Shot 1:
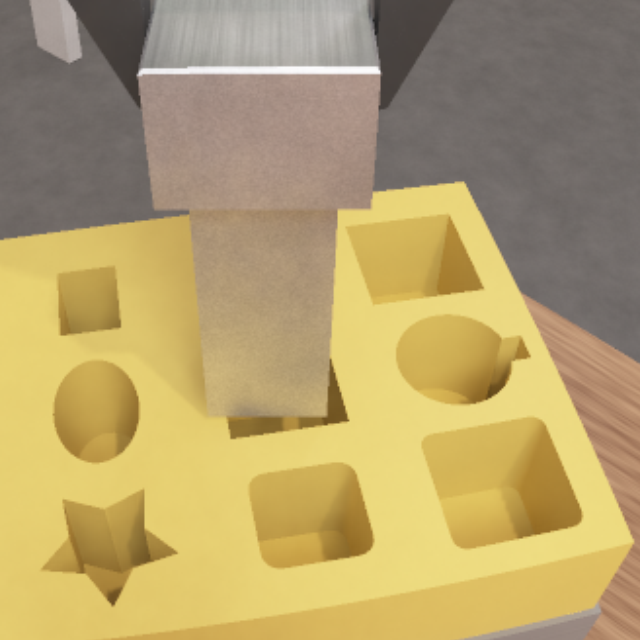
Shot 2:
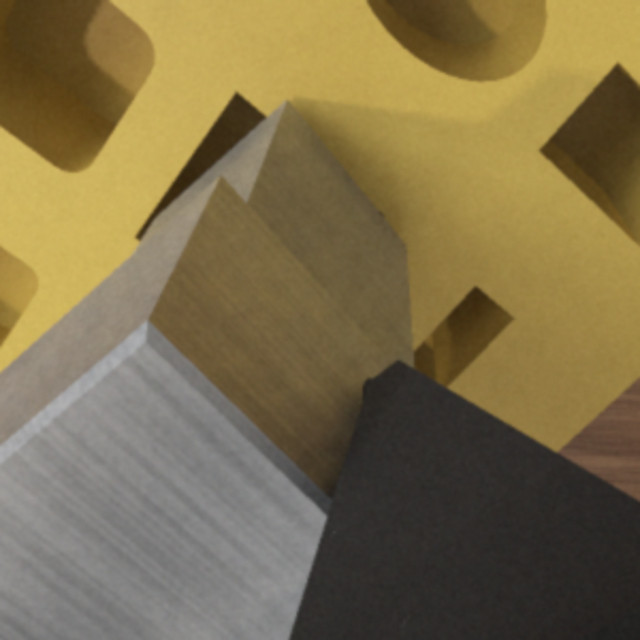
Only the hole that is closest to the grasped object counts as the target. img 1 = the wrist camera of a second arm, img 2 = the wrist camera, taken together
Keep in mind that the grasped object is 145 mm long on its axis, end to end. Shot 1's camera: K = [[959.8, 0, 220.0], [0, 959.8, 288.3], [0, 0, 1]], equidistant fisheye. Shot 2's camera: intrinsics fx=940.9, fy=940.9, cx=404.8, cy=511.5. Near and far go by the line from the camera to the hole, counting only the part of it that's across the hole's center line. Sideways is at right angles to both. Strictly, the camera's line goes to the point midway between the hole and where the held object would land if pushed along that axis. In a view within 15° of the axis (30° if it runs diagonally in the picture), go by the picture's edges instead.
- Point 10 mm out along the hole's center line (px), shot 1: [279, 366]
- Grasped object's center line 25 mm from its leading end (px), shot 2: [272, 269]
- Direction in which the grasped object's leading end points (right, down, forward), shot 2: [-0.02, -0.57, 0.82]
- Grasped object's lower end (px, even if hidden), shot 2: [282, 230]
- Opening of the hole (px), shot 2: [259, 226]
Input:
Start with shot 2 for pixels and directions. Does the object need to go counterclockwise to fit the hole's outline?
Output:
Yes
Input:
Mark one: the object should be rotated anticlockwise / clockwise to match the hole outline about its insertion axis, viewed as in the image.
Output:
anticlockwise
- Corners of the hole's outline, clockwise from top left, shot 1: [213, 349], [323, 333], [349, 421], [230, 439]
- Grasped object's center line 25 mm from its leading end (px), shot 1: [267, 326]
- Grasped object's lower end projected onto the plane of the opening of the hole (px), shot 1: [268, 376]
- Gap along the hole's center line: 2 mm
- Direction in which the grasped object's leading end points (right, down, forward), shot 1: [0.05, 0.70, 0.71]
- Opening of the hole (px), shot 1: [279, 384]
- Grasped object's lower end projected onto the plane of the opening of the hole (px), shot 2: [283, 228]
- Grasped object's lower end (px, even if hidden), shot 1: [268, 373]
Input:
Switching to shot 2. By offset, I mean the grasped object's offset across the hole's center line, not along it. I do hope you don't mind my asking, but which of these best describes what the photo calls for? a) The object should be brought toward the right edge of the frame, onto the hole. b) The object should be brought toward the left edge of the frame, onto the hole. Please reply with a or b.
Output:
b
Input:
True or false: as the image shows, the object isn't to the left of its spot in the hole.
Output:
True
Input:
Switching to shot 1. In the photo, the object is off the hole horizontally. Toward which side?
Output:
The left side
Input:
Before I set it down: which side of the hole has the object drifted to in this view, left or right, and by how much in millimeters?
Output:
Left, 4 millimeters
